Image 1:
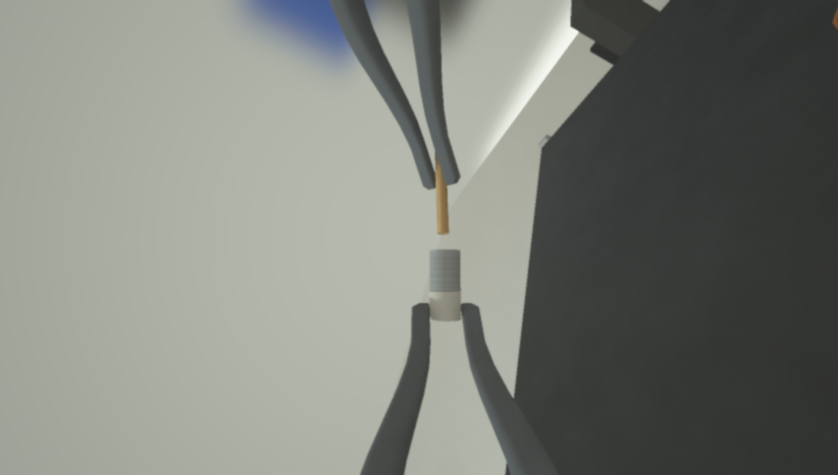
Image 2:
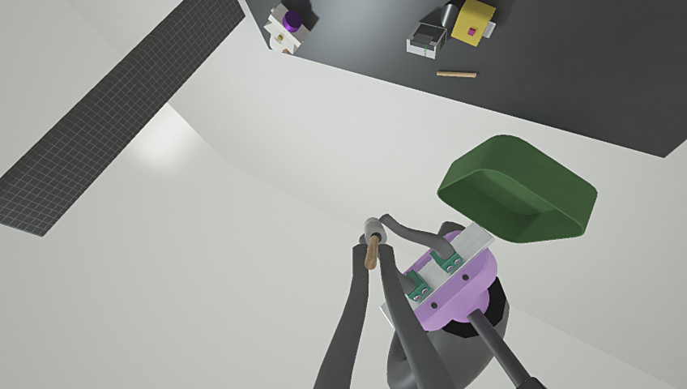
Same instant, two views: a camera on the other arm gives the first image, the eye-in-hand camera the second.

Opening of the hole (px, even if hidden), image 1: (444, 250)
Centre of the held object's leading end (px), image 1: (443, 233)
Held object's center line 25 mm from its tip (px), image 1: (441, 173)
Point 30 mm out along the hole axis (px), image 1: (444, 173)
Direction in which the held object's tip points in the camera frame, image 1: [0.02, 0.97, -0.24]
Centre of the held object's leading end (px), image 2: (374, 239)
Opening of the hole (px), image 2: (376, 237)
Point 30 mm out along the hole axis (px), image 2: (381, 256)
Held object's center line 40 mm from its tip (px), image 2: (371, 259)
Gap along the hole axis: 6.8 mm
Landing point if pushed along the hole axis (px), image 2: (373, 236)
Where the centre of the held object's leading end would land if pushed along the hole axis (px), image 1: (443, 250)
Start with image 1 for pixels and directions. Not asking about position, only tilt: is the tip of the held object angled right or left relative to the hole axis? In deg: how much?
Right, 1°
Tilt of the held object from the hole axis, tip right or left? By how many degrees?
Right, 1°
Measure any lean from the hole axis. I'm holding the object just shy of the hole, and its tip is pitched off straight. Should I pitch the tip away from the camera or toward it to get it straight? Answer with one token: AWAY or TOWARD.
AWAY
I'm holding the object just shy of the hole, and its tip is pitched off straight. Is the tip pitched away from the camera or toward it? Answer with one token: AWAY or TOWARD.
TOWARD
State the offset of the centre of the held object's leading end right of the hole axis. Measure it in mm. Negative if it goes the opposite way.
-0.5
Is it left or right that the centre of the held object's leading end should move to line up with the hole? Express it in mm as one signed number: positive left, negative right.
-0.5
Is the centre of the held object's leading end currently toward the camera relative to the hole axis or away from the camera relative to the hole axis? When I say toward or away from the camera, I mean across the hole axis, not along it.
Away
